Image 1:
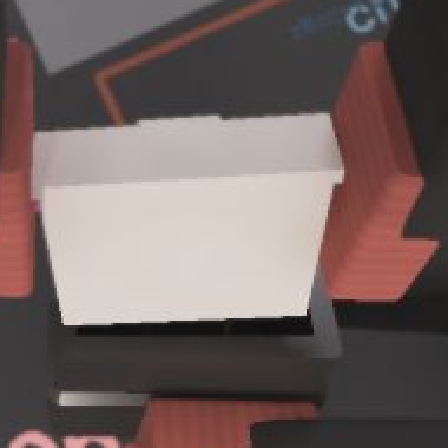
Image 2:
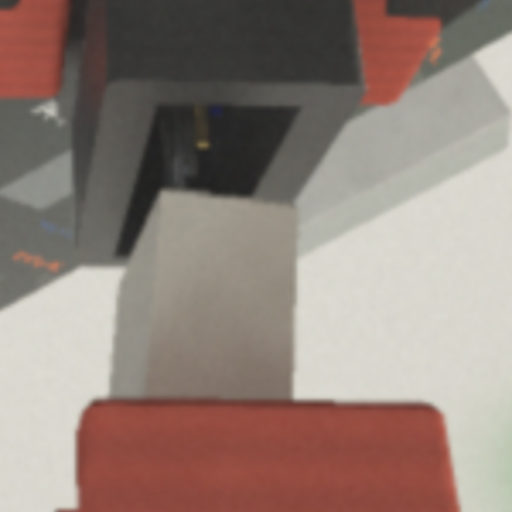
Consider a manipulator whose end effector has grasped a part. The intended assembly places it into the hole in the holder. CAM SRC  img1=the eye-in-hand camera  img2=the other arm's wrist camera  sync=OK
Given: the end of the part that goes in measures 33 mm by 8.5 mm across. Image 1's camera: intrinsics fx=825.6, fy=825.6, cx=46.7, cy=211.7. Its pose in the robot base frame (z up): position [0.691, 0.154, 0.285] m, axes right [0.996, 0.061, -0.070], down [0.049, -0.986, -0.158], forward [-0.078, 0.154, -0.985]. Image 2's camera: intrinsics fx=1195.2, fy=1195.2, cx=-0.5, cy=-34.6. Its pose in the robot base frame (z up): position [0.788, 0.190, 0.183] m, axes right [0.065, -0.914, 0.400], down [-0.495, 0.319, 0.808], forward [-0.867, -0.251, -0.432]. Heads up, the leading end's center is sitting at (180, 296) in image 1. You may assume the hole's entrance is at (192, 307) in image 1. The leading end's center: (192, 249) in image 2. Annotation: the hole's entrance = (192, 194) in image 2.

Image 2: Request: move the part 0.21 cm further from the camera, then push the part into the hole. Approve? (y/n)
No. That move goes the wrong way. Swing the part's rear end 6.8° to the right and 3.8° nearer to the camera, pivoting on its leading end. Shift the part 0.21 cm nearer to the camera. Then guide it straight in.
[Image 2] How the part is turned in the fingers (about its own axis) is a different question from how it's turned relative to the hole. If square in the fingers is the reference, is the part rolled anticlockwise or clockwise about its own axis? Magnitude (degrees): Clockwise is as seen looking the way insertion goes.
Clockwise, 0.4°
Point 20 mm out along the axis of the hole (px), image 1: (209, 233)
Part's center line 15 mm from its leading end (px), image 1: (180, 229)
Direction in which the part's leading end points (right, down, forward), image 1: [0.12, 0.64, 0.76]
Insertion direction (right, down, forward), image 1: [0.04, 0.56, 0.83]
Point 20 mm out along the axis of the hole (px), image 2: (209, 484)
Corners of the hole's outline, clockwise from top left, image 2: (157, 103), (302, 106), (217, 259), (113, 256)
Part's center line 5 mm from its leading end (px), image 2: (188, 318)
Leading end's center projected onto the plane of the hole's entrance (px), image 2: (190, 203)
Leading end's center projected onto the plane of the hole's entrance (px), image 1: (177, 308)
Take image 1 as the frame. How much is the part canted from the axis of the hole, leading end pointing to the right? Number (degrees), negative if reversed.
6.3
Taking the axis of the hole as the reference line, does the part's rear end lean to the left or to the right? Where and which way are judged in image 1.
Left
